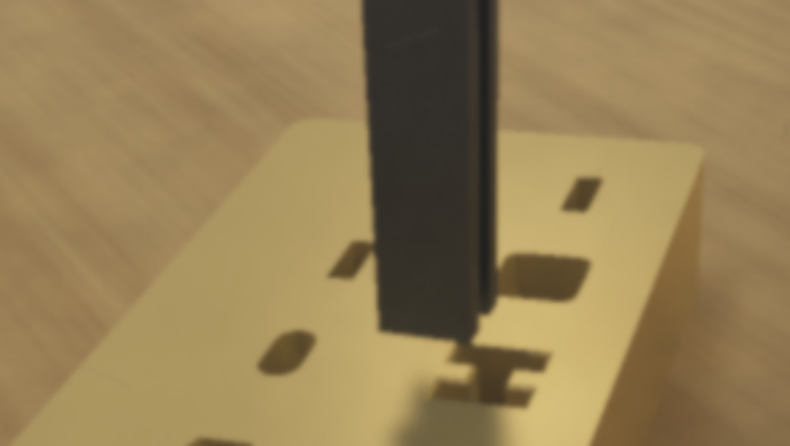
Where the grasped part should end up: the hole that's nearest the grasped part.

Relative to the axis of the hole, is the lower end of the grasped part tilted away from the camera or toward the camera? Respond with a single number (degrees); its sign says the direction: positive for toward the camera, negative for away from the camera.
5.0

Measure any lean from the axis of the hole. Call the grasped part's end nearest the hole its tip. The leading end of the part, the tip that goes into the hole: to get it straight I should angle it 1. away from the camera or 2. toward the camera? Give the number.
1

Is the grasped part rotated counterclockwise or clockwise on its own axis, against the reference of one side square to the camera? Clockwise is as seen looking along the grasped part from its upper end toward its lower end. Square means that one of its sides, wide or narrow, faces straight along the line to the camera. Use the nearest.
Clockwise

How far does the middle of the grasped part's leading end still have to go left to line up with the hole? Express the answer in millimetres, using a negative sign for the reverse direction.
-6

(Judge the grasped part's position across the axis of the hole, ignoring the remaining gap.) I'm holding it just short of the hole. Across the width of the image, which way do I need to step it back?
To the right.

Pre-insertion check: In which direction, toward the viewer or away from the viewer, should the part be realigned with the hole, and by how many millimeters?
Toward the viewer, 3 mm

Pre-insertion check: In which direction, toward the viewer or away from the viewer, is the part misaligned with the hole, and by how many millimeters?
Away from the viewer, 3 mm

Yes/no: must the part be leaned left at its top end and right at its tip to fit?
yes
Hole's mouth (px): (490, 374)
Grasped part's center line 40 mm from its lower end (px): (431, 8)
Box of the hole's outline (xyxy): [432, 344, 547, 406]
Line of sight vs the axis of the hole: 57.4 degrees
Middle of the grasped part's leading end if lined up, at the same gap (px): (487, 324)
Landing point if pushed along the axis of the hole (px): (443, 367)
